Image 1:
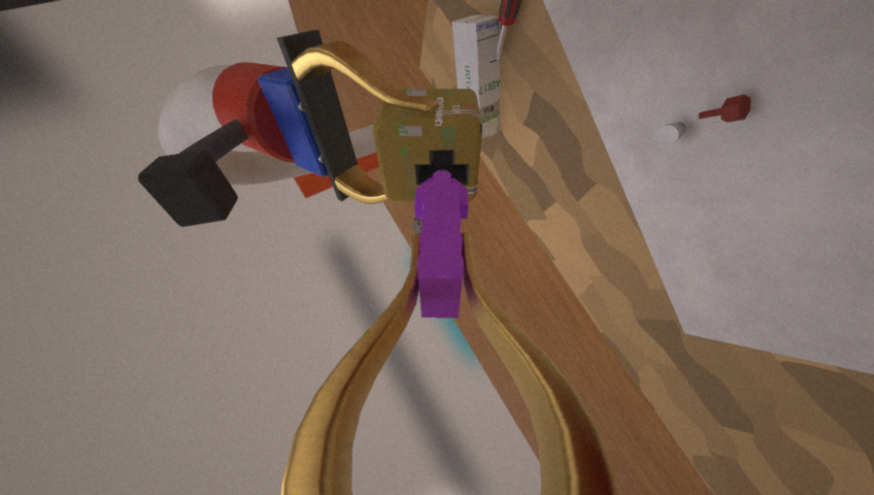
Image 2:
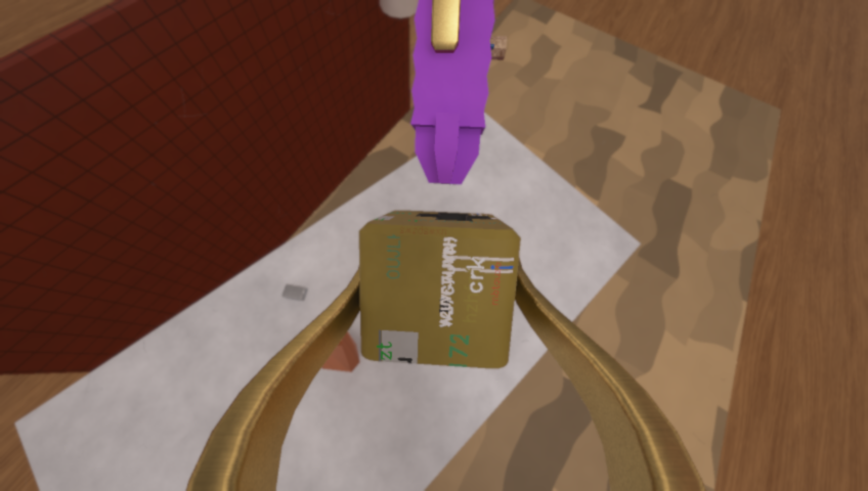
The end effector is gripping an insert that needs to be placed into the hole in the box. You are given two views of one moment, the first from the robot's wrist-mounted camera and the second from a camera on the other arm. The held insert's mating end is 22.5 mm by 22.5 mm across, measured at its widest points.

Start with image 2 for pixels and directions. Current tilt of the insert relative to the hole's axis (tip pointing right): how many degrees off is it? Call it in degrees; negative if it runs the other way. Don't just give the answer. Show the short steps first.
Tip at (445, 183)
30 mm back along its center line: (450, 96)
If it were straight, that would be at (449, 96)
The difference has a component of 1.4 px right
At about 2.86 px/mm, that's 1.4 / 2.86 = 0.5 mm
Its back end leans asin(0.5 / 30) = 1° that way, so its tip points left
So: -1
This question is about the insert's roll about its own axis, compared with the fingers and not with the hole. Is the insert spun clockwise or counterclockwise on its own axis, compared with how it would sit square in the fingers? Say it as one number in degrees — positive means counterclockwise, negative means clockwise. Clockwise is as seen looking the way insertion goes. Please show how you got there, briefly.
Across its tip, its midline runs from (429, 183) to (461, 184)
Square in the fingers, that would run from (429, 183) to (461, 184)
So it's rolled about 0°
So: 0
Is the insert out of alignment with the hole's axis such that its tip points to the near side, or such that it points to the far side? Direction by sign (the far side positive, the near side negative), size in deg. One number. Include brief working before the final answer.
Tip at (445, 183)
30 mm back along its center line: (450, 96)
If it were straight, that would be at (449, 96)
The difference has a component of 0.3 px to the far side
At about 0.87 px/mm, that's 0.3 / 0.87 = 0.3 mm
Its back end leans asin(0.3 / 30) = 1° that way, so its tip points to the near side
So: -1
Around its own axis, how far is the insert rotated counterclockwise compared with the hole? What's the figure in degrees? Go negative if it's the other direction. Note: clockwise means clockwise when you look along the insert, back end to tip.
-1
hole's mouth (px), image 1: (442, 174)
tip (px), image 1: (441, 181)
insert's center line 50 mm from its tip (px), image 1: (440, 262)
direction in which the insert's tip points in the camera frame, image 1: [0.02, -0.73, 0.68]
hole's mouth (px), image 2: (453, 216)
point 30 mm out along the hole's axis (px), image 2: (457, 132)
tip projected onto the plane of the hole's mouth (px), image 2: (443, 215)
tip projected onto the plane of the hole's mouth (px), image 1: (442, 168)
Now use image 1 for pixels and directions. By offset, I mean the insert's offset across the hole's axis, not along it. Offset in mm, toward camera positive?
3.7 mm
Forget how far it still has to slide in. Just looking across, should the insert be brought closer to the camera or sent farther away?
farther away
